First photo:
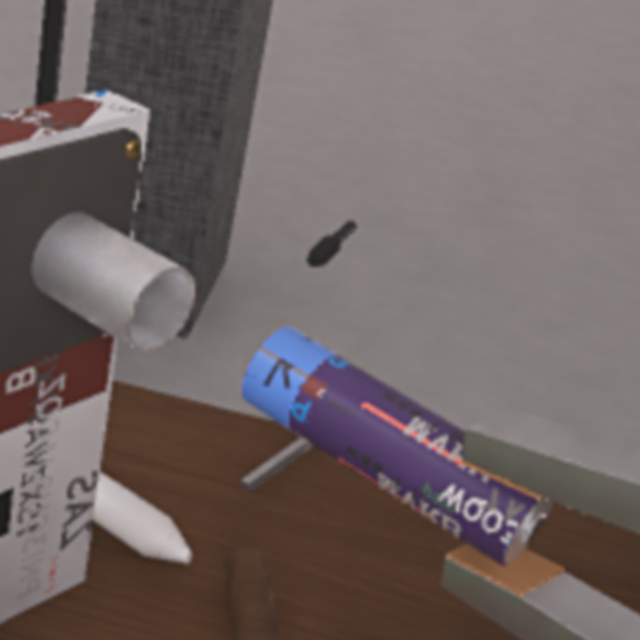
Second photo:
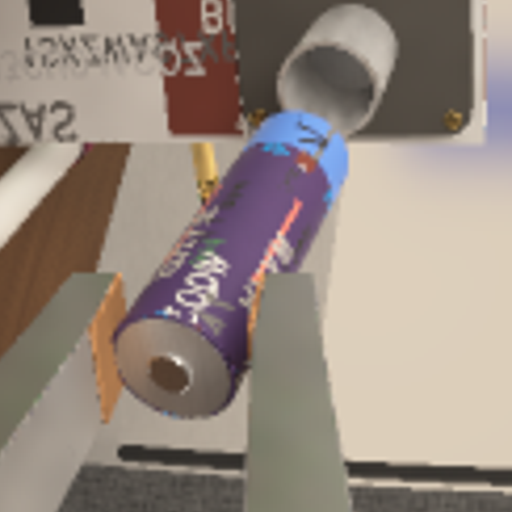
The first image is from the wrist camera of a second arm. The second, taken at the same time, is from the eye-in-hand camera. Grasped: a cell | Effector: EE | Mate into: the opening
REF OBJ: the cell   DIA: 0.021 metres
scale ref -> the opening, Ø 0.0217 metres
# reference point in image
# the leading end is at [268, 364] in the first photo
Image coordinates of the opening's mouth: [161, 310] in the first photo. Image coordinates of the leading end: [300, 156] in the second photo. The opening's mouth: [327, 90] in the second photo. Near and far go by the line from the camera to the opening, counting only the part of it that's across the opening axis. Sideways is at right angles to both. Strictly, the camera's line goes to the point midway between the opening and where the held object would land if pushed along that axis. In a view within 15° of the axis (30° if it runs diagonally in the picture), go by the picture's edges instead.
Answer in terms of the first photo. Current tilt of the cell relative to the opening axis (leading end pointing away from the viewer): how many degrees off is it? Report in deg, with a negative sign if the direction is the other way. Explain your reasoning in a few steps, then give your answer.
Leading end at [268, 364]
50 mm back along its center line: [449, 476]
If it were straight, that would be at [442, 467]
The difference has a component of 12.1 px away from the viewer
At about 1.79 px/mm, that's 12.1 / 1.79 = 6.8 mm
Its tail end leans asin(6.8 / 50) = 8° that way, so its leading end points toward the viewer
Final answer: -8

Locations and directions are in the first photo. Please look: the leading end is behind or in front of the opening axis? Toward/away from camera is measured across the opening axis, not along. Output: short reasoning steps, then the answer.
The first photo: leading end at [268, 364], opening at [161, 310]
The second photo: leading end at [300, 156], opening at [327, 90]
Let g be the gap along the axis, d the offset away from the first photo's camera, and s the offset downward in the first photo
s ≈ -2.0 mm
In the first photo it looks 28.6 mm out along the axis: 0.82 g + 0.57 d = 28.6
In the second photo it looks 14.7 mm out along the axis: 0.35 g + 0.93 d - 0.07 s = 14.7
Solving: g = 32.5 mm, d = 3.4 mm
Final answer: Behind

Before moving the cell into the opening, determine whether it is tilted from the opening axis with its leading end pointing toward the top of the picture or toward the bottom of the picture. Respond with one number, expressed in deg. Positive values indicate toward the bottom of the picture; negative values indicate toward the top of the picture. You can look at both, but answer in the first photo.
-1

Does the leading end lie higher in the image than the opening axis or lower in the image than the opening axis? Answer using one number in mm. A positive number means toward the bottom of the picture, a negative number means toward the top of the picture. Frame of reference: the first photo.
-2.0
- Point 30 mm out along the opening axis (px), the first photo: [249, 363]
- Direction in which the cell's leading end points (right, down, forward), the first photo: [-0.69, -0.48, 0.54]
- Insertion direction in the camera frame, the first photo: [-0.63, -0.43, 0.65]
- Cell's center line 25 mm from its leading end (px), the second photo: [262, 218]
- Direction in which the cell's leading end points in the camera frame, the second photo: [0.22, -0.55, 0.81]
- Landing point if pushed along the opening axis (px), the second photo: [328, 105]
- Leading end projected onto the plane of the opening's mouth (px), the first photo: [171, 307]
